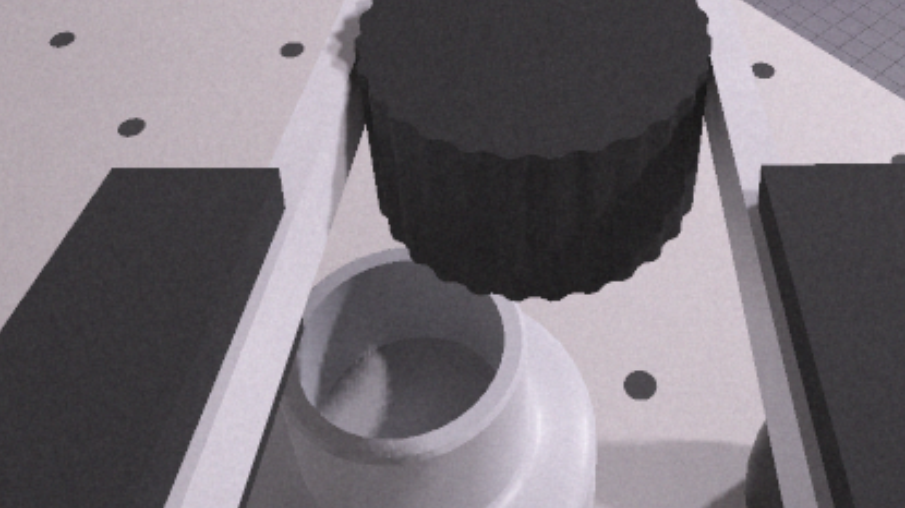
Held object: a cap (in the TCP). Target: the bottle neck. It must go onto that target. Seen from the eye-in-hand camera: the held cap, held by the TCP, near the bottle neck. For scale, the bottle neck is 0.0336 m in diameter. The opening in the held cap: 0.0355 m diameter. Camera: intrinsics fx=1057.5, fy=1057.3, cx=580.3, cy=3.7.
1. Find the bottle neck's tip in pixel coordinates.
[402, 343]
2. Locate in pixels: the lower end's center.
[537, 168]
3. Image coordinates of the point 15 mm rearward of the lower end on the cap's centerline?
[535, 78]
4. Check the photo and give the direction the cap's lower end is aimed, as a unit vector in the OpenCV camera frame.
[-0.01, 0.78, 0.62]
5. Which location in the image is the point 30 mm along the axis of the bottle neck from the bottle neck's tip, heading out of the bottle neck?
[378, 192]
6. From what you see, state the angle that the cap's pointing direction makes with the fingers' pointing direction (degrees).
78
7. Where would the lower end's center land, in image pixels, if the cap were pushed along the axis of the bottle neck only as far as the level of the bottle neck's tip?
[539, 303]
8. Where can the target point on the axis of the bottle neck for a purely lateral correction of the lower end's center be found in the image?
[380, 207]
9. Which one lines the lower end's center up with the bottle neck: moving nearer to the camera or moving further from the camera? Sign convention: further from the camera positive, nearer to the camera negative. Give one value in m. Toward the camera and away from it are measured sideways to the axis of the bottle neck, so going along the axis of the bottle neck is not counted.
-0.0035
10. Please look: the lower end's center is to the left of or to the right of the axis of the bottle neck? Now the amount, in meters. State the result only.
0.0191 m right
